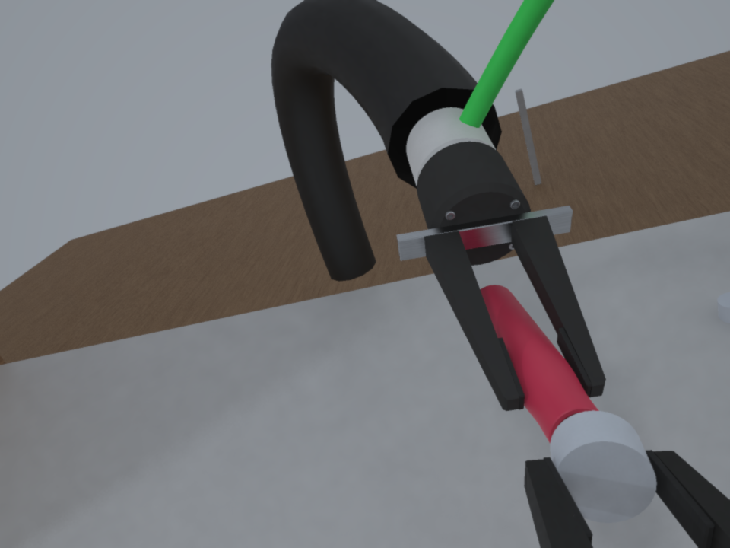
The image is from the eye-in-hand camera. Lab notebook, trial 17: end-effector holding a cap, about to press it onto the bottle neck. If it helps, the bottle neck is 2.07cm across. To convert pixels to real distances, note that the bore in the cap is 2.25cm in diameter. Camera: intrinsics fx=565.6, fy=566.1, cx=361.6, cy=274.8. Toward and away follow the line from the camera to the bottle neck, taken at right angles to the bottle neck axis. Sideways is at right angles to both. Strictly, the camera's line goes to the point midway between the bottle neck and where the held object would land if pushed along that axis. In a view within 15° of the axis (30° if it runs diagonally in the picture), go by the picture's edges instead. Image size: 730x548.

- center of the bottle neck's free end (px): (578, 433)
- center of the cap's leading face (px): (594, 448)
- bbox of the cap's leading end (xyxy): [550, 410, 641, 485]
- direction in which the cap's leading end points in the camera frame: [0.22, -0.28, 0.93]
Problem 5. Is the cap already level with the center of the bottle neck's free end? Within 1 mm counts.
no
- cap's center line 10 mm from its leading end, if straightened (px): (609, 469)
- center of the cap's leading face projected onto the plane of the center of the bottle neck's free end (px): (572, 415)
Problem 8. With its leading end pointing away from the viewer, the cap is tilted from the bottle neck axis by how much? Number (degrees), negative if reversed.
10
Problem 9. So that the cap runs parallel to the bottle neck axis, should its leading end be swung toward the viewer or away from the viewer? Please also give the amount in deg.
toward, 10°
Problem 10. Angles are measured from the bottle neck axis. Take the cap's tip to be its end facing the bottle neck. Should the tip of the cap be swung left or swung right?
It should be swung left.
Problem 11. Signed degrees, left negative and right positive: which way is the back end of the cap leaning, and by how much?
-11°
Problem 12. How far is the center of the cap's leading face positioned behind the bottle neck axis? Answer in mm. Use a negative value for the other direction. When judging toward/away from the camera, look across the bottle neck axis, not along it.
-8
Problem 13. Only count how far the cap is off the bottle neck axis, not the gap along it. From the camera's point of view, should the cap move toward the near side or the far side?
Toward the far side.
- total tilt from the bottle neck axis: 15°
